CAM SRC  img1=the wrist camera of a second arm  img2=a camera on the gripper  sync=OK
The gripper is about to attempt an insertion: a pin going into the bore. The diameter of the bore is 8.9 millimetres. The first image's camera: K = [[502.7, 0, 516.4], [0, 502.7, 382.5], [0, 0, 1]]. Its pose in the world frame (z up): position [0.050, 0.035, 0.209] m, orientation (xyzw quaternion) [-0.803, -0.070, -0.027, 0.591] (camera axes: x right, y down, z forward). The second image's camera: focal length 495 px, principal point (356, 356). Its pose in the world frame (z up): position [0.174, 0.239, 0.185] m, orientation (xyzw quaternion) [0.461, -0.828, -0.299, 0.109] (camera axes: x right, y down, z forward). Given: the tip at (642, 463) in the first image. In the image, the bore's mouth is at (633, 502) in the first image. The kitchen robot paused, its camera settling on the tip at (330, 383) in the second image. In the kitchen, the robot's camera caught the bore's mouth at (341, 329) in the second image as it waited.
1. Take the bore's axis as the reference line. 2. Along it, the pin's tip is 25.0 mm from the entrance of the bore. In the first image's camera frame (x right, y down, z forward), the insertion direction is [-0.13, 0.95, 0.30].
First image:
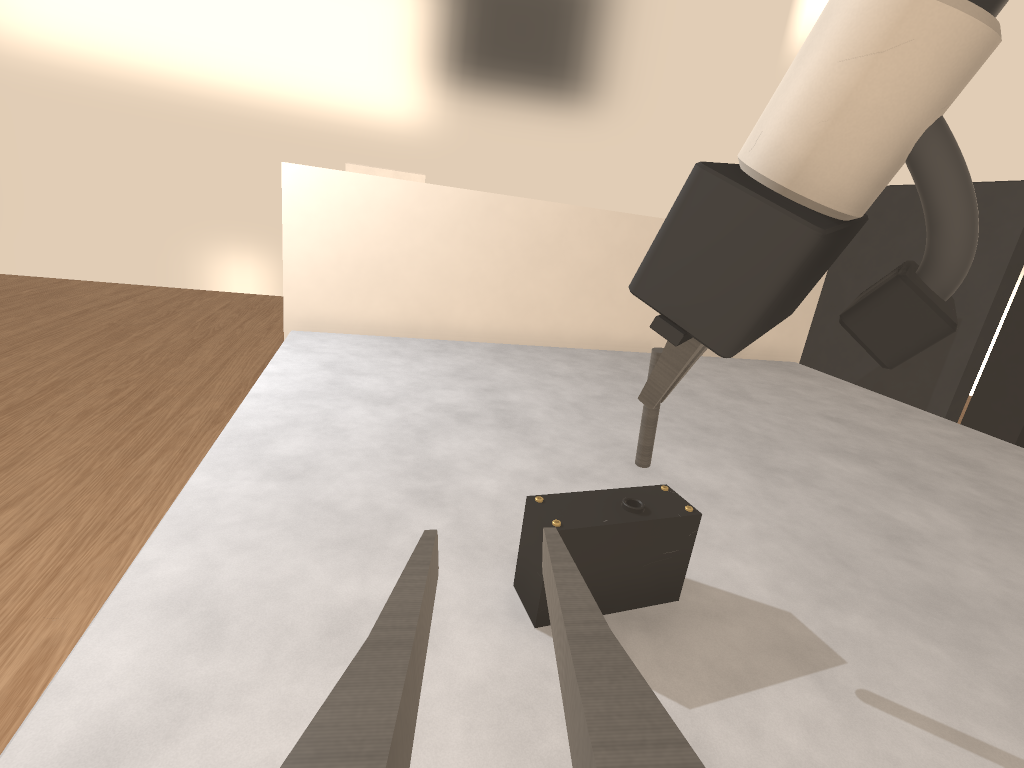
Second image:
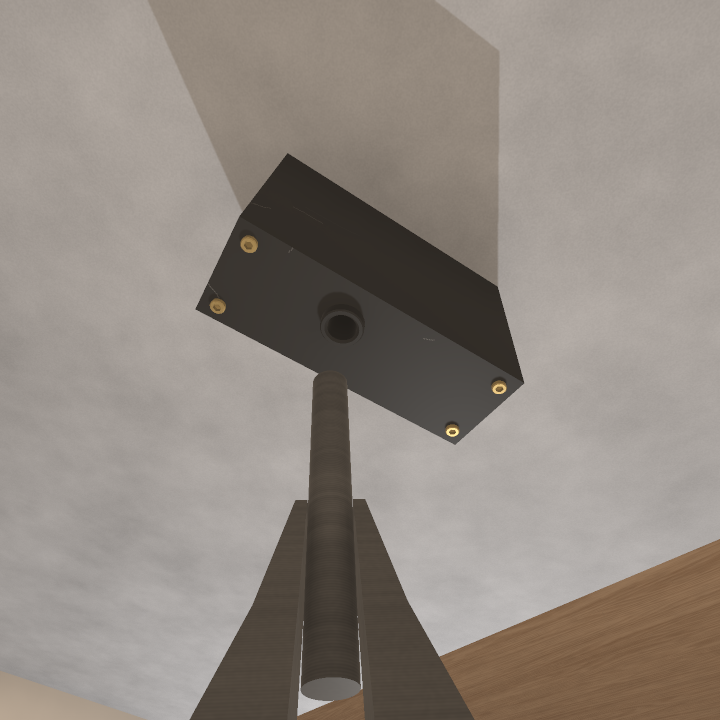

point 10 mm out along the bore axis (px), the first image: (637, 487)
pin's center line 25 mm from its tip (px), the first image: (648, 424)
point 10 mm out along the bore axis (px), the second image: (337, 349)
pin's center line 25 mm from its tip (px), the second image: (330, 460)
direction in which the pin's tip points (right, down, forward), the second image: [-0.04, -0.60, 0.80]
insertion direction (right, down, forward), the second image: [0.09, -0.60, 0.80]
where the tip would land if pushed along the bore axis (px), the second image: (341, 329)
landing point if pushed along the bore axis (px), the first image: (633, 502)
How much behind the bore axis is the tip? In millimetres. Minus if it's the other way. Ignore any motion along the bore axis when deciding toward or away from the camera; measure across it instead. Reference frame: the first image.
0.0
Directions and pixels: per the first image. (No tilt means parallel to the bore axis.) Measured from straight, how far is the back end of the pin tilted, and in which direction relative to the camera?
7.3°, toward the camera
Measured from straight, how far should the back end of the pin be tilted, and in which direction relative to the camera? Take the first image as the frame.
7.3°, away from the camera
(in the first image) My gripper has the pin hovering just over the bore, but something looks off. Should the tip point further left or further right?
Further left.
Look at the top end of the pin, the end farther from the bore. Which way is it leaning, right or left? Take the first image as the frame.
Left
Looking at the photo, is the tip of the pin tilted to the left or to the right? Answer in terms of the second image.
To the left.
